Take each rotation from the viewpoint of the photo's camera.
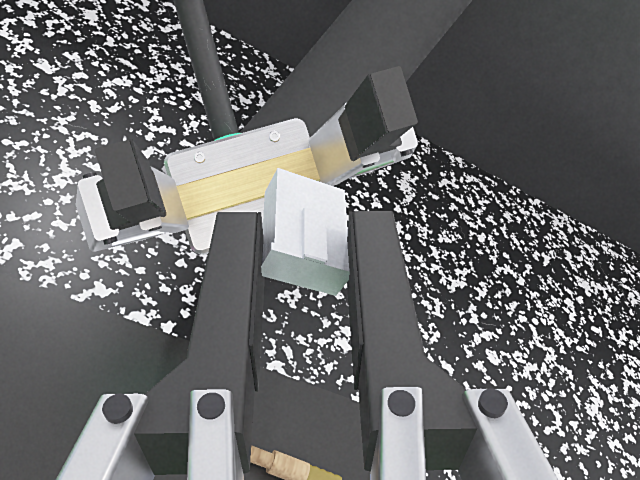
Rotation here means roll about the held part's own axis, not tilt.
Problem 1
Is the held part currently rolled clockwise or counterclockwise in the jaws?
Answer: clockwise
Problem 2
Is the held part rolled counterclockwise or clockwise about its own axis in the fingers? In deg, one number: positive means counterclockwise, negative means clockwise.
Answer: -24.2
